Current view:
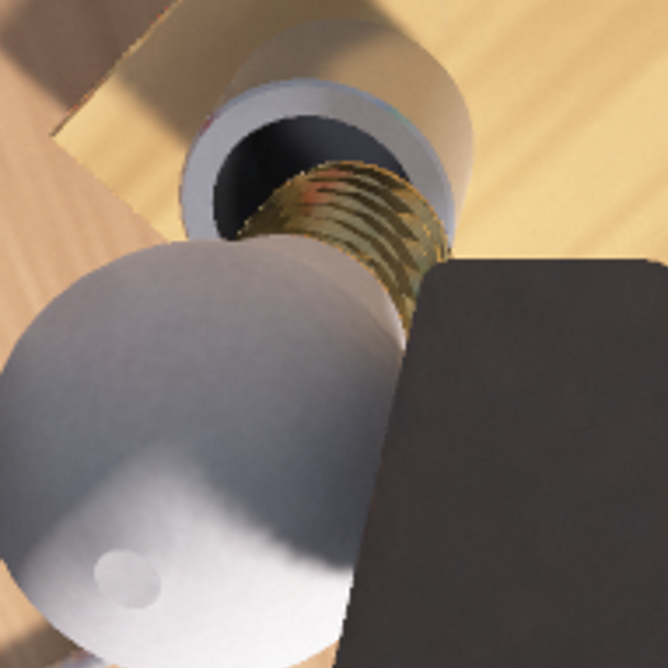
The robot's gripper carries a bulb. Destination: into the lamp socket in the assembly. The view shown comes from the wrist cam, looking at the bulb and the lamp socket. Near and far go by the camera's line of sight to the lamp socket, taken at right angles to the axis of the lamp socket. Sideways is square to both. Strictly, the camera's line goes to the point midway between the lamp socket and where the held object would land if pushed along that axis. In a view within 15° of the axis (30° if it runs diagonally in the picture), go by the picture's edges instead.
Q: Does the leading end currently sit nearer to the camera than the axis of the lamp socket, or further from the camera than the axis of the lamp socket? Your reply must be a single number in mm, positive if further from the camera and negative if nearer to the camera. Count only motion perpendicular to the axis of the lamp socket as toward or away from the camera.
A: -4
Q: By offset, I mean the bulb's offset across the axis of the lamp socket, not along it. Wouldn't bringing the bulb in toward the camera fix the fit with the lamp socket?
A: No
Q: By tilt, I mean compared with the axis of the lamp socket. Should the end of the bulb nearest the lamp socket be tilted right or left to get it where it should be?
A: left
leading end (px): [357, 252]
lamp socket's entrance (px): [315, 214]
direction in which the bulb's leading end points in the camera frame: [0.17, -0.45, 0.88]
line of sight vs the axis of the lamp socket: 26 degrees
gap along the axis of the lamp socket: 11 mm
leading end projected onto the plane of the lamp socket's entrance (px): [380, 191]
